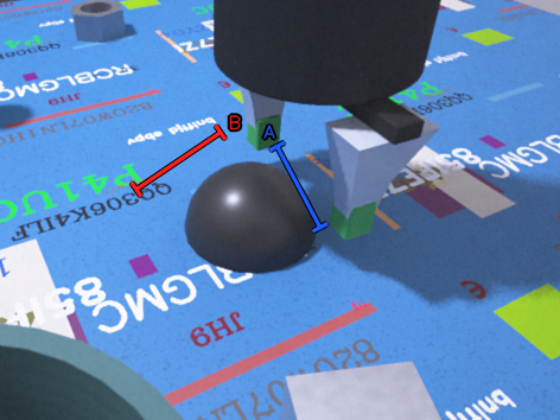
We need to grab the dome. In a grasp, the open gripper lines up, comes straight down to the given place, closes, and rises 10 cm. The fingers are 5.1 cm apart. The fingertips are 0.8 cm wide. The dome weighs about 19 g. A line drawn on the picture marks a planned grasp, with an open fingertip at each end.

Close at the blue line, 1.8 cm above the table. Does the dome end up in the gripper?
No
